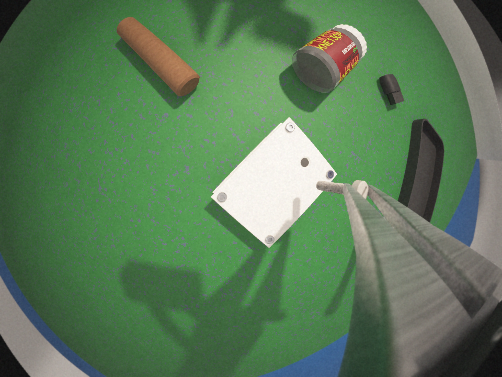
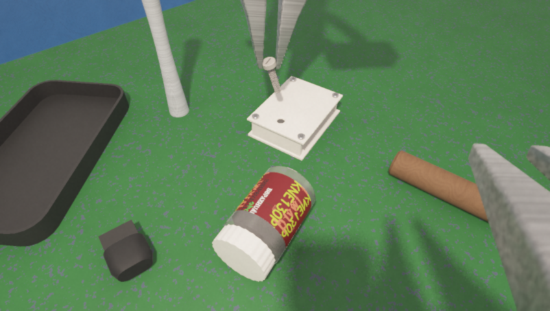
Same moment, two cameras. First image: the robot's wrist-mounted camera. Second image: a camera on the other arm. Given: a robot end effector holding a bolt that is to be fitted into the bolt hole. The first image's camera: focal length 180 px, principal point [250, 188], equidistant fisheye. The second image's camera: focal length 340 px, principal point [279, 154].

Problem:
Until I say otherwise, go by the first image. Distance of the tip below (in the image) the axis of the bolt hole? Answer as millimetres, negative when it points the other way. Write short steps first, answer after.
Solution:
Tip at [319, 185], bolt hole at [305, 162]
Gap along the axis ≈ 21.6 mm
Pushed straight in, it lands at [304, 181]
Its miss has a component of 18.8 px toward the bottom of the picture
Scale that way ≈ 1.38 px/mm
Offset = 18.8 / 1.38 = 13.6 mm
So: 13.6
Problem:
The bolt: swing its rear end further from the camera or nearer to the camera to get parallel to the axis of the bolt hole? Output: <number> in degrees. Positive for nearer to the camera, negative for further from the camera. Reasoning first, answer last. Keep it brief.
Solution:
If it were straight, the bolt would be seen about 31° from end-on
It's seen about 46° from end-on
Its rear end leans 46 - 31 = 15° further from the camera, so its tip points nearer to the camera
So: 15
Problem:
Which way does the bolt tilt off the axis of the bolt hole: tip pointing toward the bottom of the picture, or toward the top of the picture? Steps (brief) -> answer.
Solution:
Tip at [319, 185]
30 mm back along its center line: [359, 191]
If it were straight, that would be at [349, 193]
The difference has a component of 2.8 px toward the top of the picture
At about 2.05 px/mm, that's 2.8 / 2.05 = 1.4 mm
Its rear end leans asin(1.4 / 30) = 3° that way, so its tip points toward the bottom of the picture
So: Down
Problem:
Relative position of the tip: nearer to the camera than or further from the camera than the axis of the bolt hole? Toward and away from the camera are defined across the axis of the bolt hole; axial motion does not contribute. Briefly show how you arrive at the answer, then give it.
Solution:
The first image: tip at [319, 185], bolt hole at [305, 162]
The second image: tip at [278, 91], bolt hole at [280, 120]
Let g be the gap along the axis, d the offset away from the first image's camera, and s the offset downward in the first image
s ≈ 13.7 mm
In the first image it looks 9.1 mm out along the axis: 0.43 g + 0.9 d - 0.11 s = 9.1
In the second image it looks 25.0 mm out along the axis: 0.74 g - 0.08 d + 0.66 s = 25.0
Solving: g = 21.7 mm, d = 1.4 mm
So: Further
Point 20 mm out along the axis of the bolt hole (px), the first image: [318, 163]
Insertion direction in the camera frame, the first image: [-0.14, -0.15, 0.98]
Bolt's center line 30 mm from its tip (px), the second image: [269, 63]
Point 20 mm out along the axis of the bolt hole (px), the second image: [281, 102]
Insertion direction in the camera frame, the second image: [-0.02, 0.67, 0.74]
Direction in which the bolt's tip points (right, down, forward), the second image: [0.24, 0.60, 0.76]
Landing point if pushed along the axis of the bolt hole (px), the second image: [277, 110]
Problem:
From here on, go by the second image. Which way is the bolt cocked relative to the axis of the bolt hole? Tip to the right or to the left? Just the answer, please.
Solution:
Right
